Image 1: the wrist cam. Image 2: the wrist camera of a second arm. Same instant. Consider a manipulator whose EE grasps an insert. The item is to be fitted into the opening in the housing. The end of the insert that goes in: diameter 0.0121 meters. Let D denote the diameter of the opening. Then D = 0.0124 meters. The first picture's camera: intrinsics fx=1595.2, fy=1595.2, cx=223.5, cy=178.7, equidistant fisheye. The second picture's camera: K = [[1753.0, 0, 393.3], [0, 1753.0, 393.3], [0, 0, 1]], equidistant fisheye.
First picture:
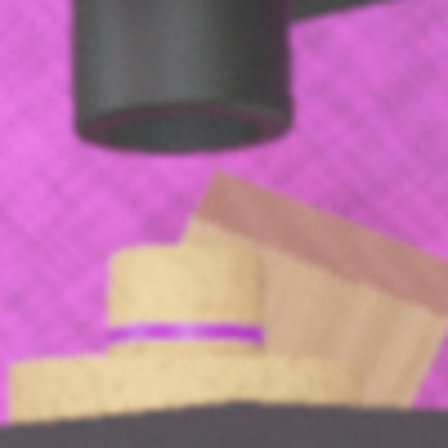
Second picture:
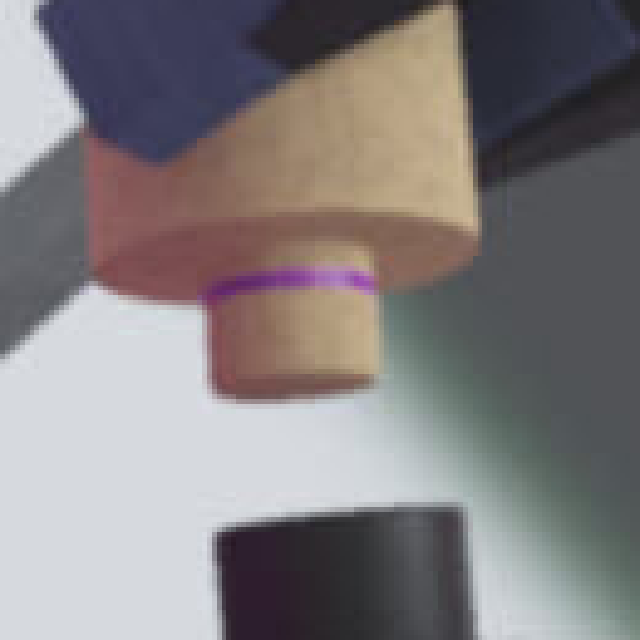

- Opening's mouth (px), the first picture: [183, 133]
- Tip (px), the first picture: [186, 256]
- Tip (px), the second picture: [295, 388]
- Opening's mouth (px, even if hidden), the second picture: [337, 518]
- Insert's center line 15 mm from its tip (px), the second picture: [279, 181]
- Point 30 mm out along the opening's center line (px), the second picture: [298, 98]
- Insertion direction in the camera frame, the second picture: [0.10, 0.99, -0.14]
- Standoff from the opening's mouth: 9 mm
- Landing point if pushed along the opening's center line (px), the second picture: [308, 522]
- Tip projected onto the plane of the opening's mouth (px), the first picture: [183, 139]
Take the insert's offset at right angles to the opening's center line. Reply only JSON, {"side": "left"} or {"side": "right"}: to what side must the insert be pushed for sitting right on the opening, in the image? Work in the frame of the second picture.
{"side": "right"}
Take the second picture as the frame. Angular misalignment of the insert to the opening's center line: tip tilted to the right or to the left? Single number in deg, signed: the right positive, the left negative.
-1
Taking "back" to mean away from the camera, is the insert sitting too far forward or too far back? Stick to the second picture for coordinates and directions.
too far back
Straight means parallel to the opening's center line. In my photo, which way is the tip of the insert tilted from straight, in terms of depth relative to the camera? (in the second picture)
Toward the camera
